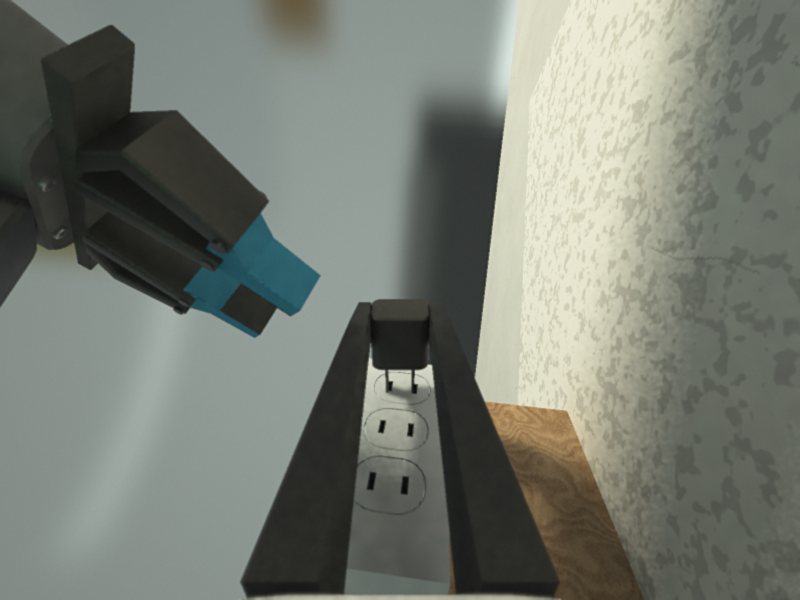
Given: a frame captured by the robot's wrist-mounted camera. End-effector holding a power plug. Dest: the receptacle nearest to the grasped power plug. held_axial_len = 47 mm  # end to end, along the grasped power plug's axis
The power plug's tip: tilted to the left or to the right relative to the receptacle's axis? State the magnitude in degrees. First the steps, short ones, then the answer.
Tip at [400, 388]
30 mm back along its center line: [400, 339]
If it were straight, that would be at [403, 339]
The difference has a component of 3.0 px to the left
At about 2.16 px/mm, that's 3.0 / 2.16 = 1.4 mm
Its rear end leans asin(1.4 / 30) = 3° that way, so its tip points to the right
Answer: 3 deg right

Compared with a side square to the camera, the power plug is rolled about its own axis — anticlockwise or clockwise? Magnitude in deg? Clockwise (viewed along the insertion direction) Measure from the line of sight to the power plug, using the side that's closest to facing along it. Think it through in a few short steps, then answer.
Across its tip, its midline runs from [385, 388] to [414, 388]
Square to the camera, that would run from [385, 388] to [414, 388]
So it's rolled about 0°
Answer: 0 deg

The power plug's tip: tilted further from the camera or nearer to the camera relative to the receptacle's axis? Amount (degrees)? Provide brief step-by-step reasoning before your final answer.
If it were straight, the power plug would be seen about 47° from end-on
It's seen about 48° from end-on
Its rear end leans 48 - 47 = 1° further from the camera, so its tip points nearer to the camera
Answer: 1 deg nearer

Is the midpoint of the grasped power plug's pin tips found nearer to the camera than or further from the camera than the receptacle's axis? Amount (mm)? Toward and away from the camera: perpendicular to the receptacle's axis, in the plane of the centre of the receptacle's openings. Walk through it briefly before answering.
Tip at [400, 388], receptacle at [402, 387]
Gap along the axis ≈ 0.5 mm
Pushed straight in, it lands at [399, 389]
Its miss has a component of 2.4 px nearer to the camera
Scale that way ≈ 1.38 px/mm
Offset = 2.4 / 1.38 = 1.7 mm
Answer: 1.7 mm nearer

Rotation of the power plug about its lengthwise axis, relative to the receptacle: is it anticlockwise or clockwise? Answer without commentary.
anticlockwise
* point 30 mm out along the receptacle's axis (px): [405, 338]
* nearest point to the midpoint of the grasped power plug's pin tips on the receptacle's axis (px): [402, 386]
